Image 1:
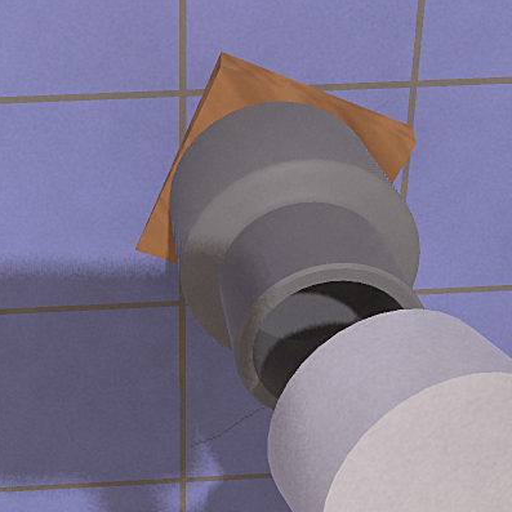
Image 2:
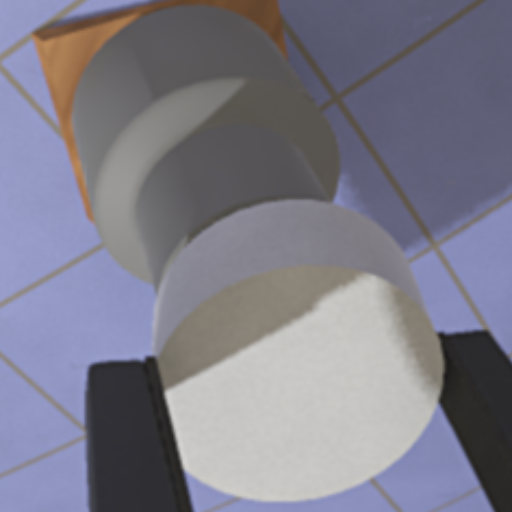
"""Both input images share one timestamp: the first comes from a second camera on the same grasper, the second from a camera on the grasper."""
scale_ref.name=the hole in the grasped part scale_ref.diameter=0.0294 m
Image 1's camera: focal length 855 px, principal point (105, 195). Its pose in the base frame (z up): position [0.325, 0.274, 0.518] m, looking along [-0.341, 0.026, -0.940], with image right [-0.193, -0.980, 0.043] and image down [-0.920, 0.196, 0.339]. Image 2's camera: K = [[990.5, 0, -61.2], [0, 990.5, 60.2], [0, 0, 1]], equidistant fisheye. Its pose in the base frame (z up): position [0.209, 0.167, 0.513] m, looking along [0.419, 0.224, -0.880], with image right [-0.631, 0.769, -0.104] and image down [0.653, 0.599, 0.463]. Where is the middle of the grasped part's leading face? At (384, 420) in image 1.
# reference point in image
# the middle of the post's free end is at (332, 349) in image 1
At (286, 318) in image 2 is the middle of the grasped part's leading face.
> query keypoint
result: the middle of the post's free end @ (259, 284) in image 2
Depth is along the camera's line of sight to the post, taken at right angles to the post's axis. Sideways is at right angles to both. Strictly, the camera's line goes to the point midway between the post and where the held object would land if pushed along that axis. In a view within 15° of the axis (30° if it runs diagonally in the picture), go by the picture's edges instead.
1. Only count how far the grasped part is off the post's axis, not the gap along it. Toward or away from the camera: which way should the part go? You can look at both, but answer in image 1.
Toward the camera
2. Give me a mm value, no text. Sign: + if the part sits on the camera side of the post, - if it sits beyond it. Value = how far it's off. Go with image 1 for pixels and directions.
-4
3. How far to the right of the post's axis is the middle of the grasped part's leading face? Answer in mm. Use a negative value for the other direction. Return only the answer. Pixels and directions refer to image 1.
3
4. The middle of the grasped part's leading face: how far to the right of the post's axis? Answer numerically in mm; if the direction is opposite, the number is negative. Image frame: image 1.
3
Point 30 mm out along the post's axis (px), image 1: (394, 504)
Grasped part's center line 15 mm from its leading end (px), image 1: (450, 494)
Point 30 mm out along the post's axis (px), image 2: (323, 441)
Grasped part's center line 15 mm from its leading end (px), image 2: (297, 390)
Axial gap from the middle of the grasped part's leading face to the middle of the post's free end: 13 mm
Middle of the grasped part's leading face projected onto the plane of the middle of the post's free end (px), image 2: (259, 257)
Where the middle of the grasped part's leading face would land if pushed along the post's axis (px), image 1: (358, 362)
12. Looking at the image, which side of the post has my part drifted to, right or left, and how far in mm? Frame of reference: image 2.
Right, 1 mm
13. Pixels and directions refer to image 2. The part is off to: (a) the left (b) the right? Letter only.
b
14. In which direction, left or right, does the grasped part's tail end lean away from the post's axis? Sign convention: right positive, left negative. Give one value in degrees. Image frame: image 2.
-8
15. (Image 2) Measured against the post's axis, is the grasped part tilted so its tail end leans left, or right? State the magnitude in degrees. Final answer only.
Left, 8°
